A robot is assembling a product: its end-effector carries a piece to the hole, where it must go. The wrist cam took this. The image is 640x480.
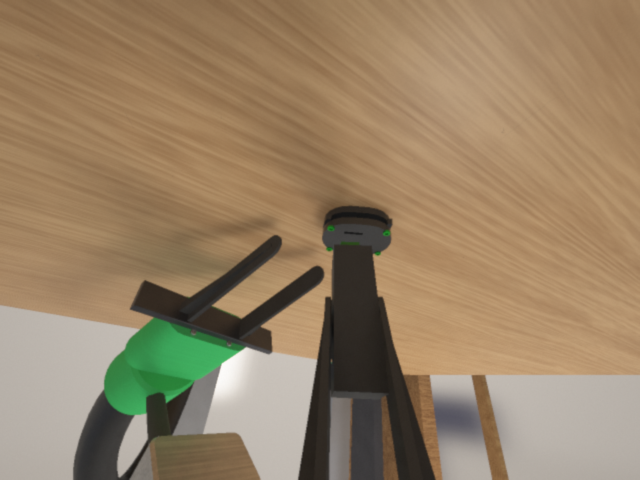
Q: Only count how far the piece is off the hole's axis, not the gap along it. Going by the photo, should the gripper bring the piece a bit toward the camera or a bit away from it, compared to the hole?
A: A bit away from the camera, 6.9 mm.

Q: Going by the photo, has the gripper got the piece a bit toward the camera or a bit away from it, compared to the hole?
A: A bit toward the camera, 6.9 mm.

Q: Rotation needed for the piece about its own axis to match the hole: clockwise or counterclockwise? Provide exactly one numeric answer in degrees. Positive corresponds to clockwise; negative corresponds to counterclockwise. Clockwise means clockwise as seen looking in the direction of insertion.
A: +0.1

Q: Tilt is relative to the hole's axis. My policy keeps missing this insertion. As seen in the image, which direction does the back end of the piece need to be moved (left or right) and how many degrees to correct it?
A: Left, 4.1 degrees

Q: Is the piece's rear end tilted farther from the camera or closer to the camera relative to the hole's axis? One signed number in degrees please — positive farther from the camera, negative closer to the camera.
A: -6.0

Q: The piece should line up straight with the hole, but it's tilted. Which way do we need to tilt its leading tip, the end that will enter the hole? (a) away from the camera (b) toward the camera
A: b

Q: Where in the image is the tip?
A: (349, 242)

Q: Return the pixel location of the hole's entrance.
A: (353, 233)

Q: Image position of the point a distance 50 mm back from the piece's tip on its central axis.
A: (354, 329)

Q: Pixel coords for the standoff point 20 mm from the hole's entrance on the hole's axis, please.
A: (352, 261)

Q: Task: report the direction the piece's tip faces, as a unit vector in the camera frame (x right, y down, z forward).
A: [0.03, -0.78, 0.62]

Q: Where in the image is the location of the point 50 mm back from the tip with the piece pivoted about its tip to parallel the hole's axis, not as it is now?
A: (346, 332)

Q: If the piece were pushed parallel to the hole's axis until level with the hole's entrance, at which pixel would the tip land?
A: (350, 227)

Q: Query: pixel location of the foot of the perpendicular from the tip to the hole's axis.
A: (352, 248)
